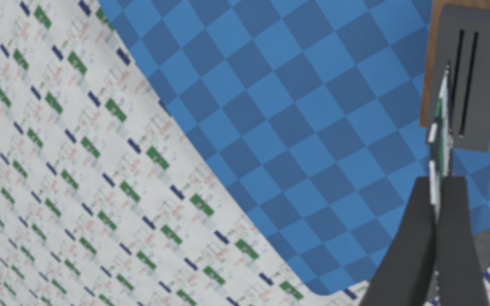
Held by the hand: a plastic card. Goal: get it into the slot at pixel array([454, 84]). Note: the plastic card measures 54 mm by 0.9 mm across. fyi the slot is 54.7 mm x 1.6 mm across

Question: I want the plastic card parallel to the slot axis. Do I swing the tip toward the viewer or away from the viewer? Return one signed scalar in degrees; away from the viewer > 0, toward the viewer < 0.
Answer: -2
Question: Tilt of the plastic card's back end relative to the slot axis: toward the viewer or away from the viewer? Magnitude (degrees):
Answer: toward, 2 degrees
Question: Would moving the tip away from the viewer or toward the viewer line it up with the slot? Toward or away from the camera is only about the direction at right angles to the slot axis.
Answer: toward
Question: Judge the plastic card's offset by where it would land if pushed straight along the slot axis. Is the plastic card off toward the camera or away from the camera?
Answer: away from the camera
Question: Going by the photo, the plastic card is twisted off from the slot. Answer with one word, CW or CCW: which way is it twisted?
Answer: CCW
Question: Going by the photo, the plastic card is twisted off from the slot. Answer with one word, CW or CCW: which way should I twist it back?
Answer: CW
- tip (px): [451, 121]
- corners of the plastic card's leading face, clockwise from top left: [448, 62], [450, 62], [453, 176], [451, 176]
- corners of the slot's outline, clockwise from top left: [460, 32], [463, 32], [449, 133], [446, 132]
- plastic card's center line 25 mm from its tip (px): [447, 145]
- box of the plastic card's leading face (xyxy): [448, 62, 453, 176]
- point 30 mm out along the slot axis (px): [451, 105]
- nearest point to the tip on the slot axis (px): [450, 115]
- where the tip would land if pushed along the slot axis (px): [455, 89]
